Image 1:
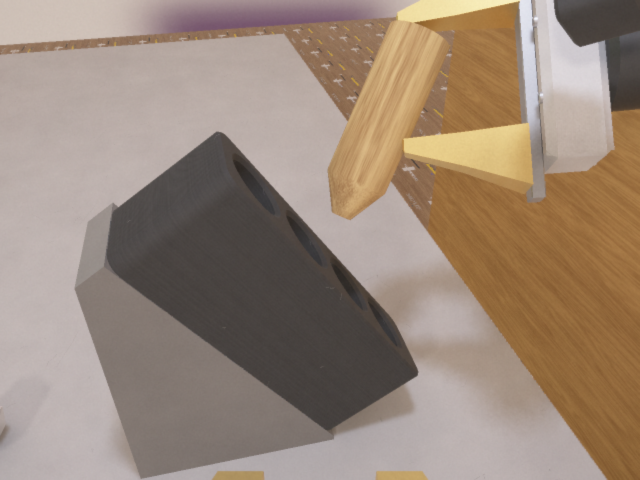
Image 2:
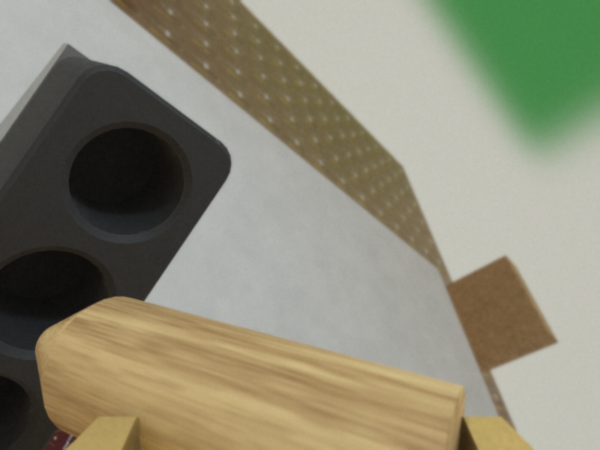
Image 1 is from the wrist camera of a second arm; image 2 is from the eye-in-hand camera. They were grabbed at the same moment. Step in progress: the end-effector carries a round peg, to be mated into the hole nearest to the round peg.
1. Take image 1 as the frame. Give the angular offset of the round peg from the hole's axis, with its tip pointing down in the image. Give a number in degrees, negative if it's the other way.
31
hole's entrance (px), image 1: [307, 239]
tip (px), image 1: [341, 216]
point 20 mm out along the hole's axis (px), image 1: [339, 216]
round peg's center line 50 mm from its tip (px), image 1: [382, 121]
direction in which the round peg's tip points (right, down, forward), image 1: [-0.40, 0.91, 0.09]
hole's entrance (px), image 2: [49, 304]
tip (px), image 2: [54, 344]
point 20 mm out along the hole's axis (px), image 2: [56, 342]
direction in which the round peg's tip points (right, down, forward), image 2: [-0.89, -0.12, 0.45]
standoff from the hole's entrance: 20.5 mm
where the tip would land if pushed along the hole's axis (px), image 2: [48, 305]
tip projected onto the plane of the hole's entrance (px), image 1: [307, 239]
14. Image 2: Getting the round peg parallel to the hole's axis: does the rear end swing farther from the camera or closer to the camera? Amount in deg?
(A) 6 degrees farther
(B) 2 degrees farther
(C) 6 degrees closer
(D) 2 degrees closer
A
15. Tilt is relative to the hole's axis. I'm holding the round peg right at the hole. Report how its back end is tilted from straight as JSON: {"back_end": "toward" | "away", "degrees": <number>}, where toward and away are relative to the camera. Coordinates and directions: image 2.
{"back_end": "toward", "degrees": 6}
